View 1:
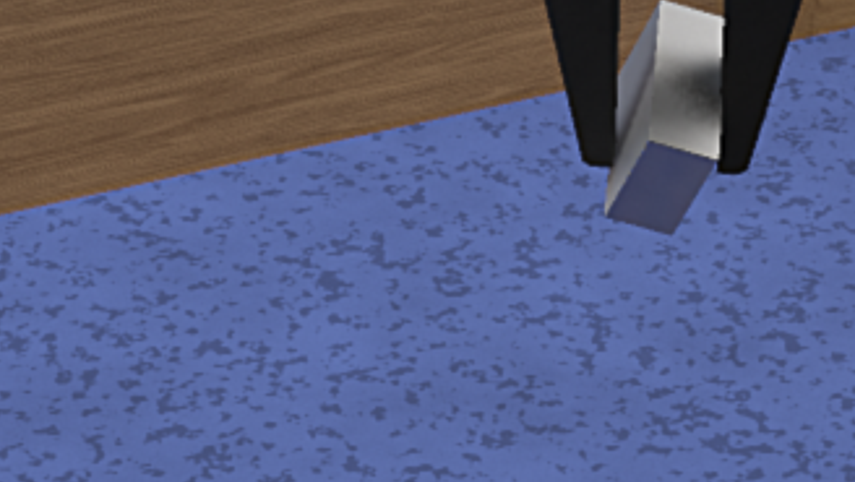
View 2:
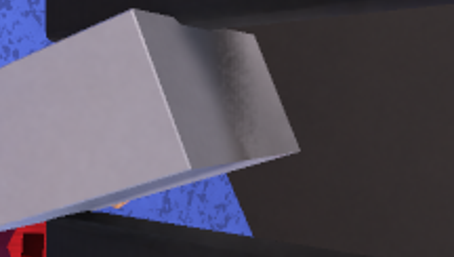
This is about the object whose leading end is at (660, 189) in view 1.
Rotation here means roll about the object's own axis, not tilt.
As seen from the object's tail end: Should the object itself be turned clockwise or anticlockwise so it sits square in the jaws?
Clockwise
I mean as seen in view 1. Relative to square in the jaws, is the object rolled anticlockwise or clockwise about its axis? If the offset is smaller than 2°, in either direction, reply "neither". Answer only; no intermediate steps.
Clockwise
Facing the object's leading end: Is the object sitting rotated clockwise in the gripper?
Yes
